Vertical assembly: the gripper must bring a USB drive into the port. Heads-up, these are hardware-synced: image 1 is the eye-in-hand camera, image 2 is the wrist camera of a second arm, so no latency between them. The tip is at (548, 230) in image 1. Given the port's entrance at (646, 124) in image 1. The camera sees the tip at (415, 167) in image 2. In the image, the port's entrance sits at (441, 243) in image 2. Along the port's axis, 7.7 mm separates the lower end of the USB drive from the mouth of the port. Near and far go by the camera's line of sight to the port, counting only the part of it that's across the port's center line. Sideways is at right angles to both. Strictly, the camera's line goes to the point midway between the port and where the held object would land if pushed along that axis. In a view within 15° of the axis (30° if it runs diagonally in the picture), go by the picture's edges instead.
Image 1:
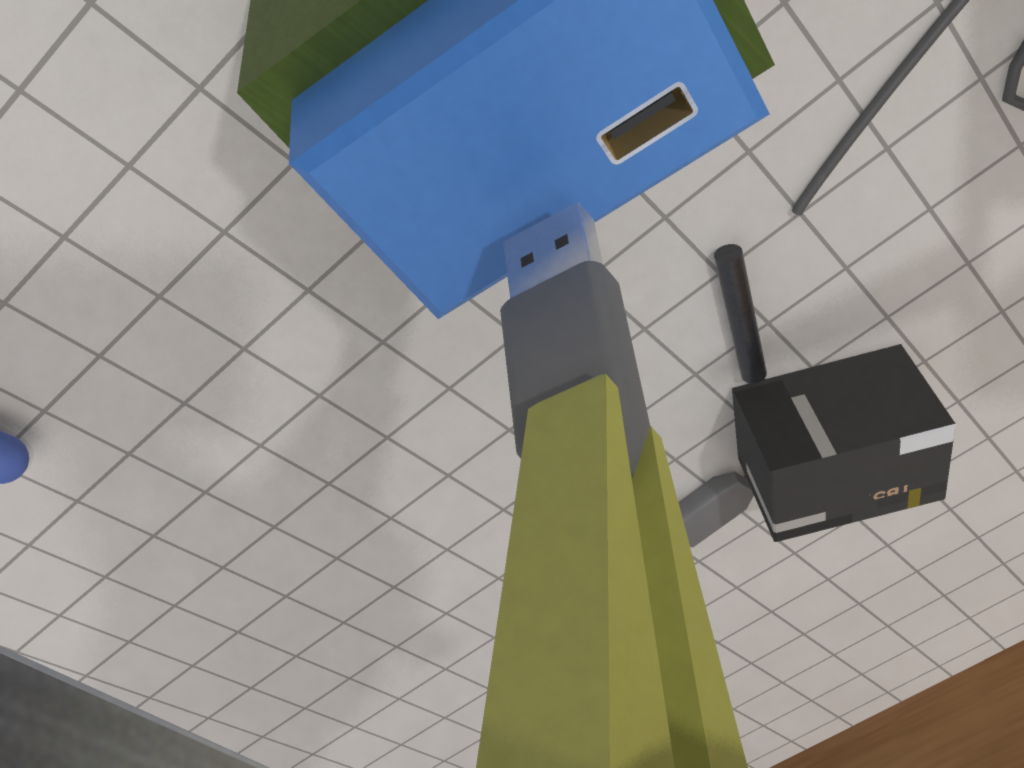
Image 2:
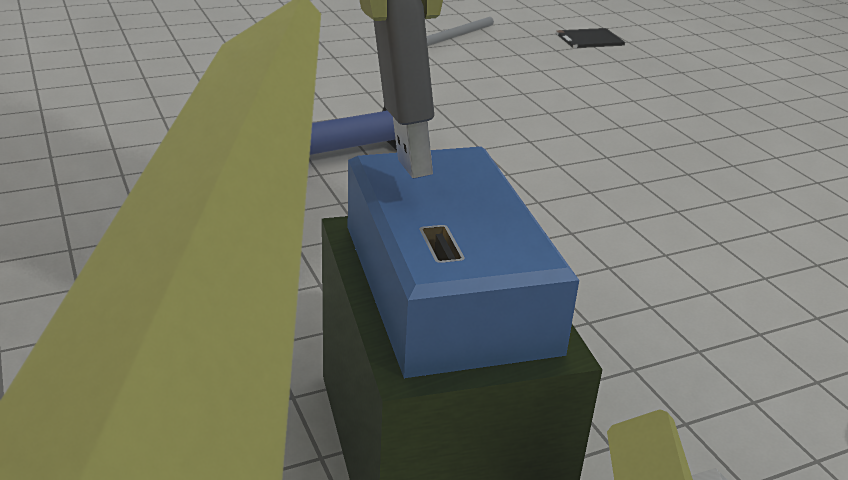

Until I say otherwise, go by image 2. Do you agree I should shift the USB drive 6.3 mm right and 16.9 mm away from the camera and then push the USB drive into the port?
Not yet. That move goes the wrong way. Tilt the USB drive's back end 9.0° right and 5.5° towards the camera, pivoting on its tip. Move the USB drive 6.3 mm right and 16.9 mm towards the camera. Then guide it straight in.
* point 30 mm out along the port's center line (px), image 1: (711, 249)
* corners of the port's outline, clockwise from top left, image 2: (422, 228), (444, 226), (461, 258), (438, 261)
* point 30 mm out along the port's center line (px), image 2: (451, 103)
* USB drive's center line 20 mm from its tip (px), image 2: (404, 74)
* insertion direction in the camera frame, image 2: [-0.05, 0.85, 0.53]
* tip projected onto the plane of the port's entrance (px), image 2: (413, 199)
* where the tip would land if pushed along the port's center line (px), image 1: (538, 200)

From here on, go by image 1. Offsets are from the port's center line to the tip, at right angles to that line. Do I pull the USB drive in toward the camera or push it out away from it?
Pull it in toward the camera, 4.3 mm.

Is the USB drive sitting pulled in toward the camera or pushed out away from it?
Pushed out away from the camera, 4.3 mm.

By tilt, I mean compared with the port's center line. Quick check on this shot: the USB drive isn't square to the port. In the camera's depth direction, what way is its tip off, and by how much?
Toward the camera, 8.3°

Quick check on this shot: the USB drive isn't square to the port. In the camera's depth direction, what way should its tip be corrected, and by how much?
Away from the camera, 8.3°
